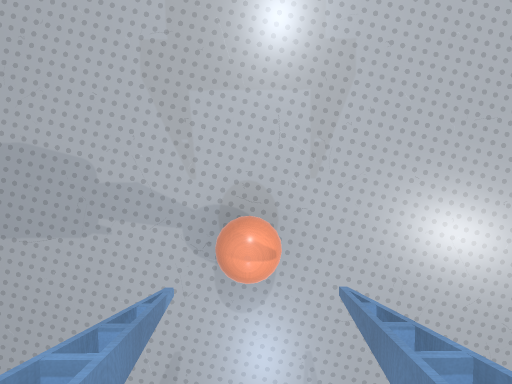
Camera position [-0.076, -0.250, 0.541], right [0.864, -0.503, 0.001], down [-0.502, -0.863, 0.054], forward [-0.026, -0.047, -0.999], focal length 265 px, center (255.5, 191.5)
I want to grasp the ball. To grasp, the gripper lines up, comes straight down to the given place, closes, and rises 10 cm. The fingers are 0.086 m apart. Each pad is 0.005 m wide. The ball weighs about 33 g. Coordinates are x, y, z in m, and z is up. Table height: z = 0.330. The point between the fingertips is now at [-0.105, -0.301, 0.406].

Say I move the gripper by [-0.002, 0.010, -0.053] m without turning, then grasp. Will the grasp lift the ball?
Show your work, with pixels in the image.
Open fingertips: [187, 248] and [306, 248]
Their height above the table: 0.023 m
Way in: clear.
The fingers overlap it by 0.024 m from their tips.
Width at the pads: 0.046 m
Once gripped, the pads press on it head-on.
Weight: about 33 g
Center of mass: [248, 248], 0.000 m horizontally from the middle of where it's gripped
The pads can hold that.
Answer: Yes

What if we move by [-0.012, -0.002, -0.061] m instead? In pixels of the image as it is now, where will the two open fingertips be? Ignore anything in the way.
[187, 267] and [301, 266]

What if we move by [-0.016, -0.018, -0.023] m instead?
[177, 313] and [318, 313]
